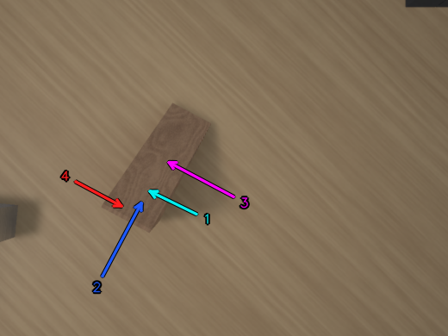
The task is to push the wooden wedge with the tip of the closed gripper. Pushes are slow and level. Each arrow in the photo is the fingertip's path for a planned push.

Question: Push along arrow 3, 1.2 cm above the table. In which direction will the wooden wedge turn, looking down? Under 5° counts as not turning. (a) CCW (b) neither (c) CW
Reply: a

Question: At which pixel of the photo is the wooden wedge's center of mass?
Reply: (155, 176)

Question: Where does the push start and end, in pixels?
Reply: From (233, 196) to (168, 162)
